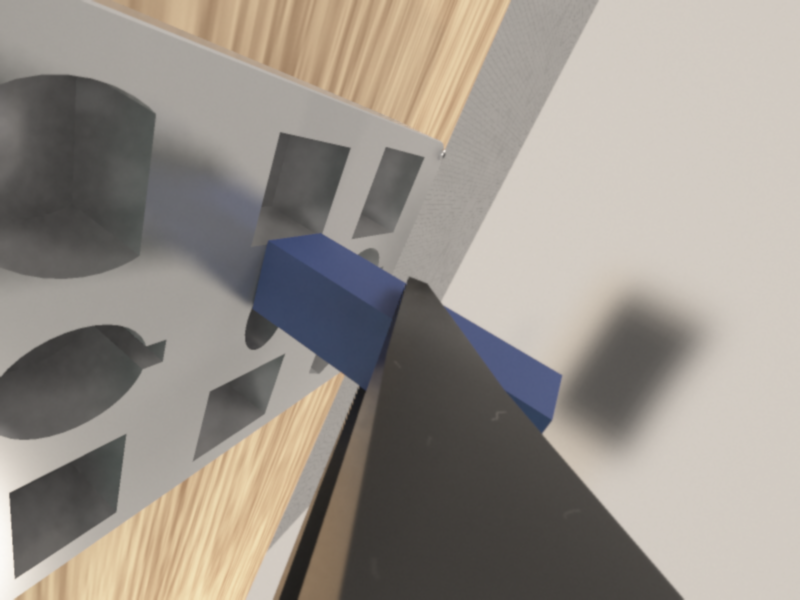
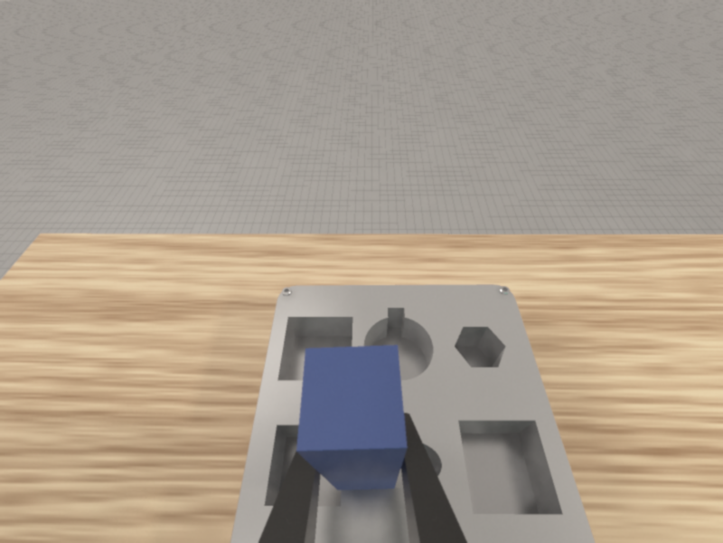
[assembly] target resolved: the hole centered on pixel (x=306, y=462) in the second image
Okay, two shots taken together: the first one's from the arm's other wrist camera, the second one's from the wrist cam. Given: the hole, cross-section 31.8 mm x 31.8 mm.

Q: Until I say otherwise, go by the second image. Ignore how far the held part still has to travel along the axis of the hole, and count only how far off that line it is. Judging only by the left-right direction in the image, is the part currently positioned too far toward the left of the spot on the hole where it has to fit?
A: No
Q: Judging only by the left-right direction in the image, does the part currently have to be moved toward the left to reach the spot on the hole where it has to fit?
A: Yes
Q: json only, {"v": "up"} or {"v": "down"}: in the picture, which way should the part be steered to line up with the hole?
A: {"v": "down"}
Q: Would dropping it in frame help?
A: Yes
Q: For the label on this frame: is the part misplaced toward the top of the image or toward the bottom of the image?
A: Top
